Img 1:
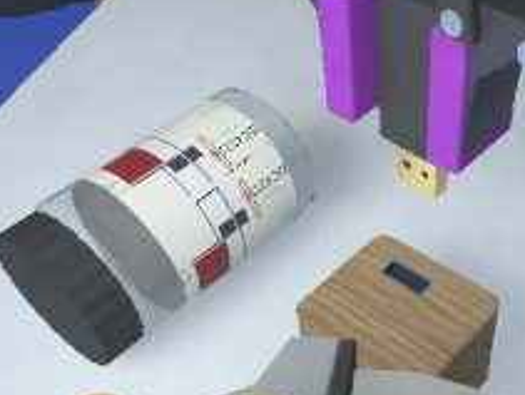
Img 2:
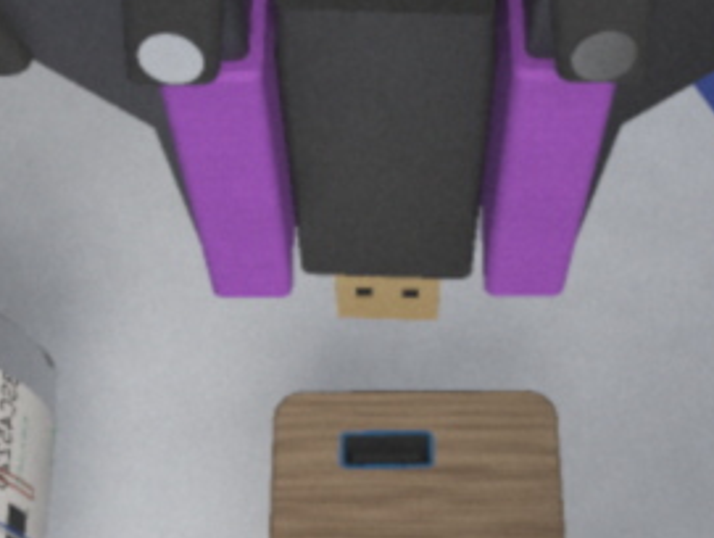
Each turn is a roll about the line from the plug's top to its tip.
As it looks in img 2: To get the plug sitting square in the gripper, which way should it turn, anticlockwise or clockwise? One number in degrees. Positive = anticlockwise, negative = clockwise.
2.7
